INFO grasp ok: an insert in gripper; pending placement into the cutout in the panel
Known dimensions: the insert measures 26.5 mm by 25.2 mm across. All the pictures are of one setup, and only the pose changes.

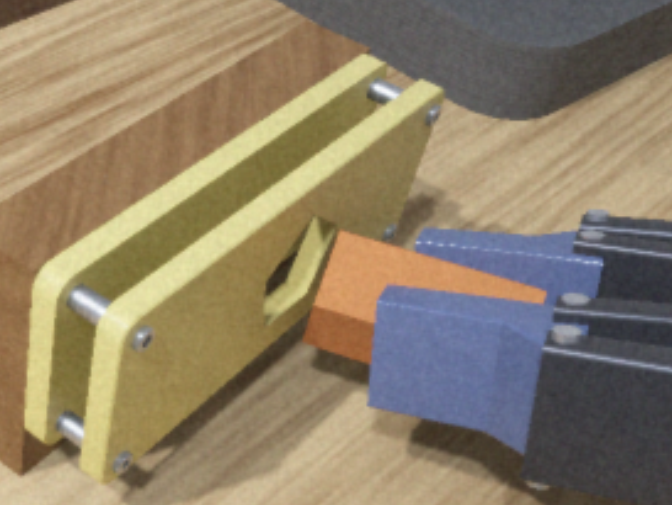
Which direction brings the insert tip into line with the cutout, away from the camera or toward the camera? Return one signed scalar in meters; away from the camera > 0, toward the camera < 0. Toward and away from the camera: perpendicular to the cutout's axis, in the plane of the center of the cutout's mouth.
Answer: -0.0052
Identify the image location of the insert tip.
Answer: (323, 281)

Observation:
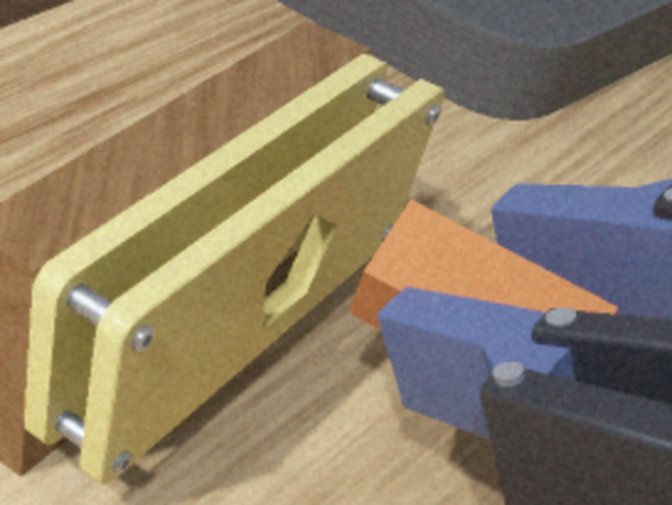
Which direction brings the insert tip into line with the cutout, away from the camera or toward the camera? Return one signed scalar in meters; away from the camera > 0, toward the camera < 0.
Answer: 0.0031
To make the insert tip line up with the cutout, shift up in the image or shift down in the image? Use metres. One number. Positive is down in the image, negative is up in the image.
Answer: 0.0114
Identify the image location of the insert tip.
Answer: (384, 252)

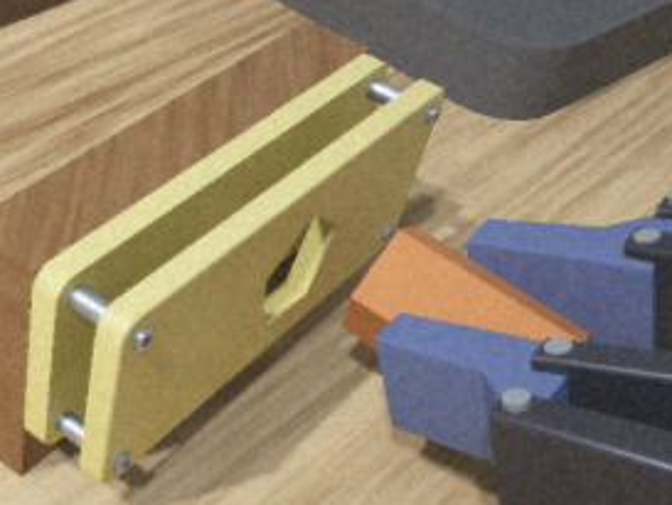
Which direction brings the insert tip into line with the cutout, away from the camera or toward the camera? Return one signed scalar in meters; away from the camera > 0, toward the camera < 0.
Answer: -0.0094
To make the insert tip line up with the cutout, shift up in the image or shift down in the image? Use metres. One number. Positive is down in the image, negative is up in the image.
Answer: 0.0073
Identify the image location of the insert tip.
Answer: (376, 272)

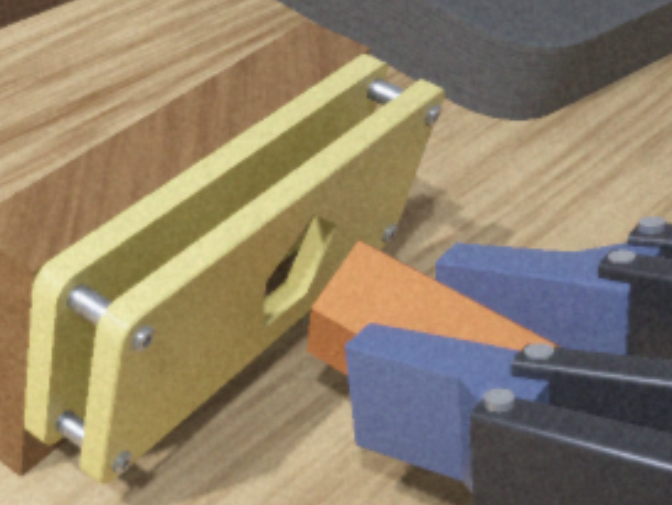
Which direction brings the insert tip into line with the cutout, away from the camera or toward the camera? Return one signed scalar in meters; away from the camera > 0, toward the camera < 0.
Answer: 0.0000
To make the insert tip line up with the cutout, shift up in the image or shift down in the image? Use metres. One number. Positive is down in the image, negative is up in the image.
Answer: 0.0000
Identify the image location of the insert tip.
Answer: (340, 293)

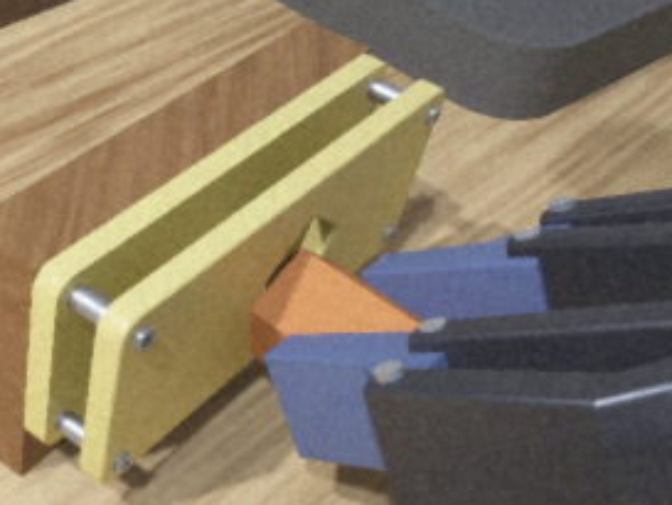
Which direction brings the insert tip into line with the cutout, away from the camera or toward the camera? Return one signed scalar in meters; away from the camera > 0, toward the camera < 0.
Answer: 0.0006
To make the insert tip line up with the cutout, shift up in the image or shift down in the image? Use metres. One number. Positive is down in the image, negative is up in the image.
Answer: -0.0066
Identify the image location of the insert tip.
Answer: (286, 299)
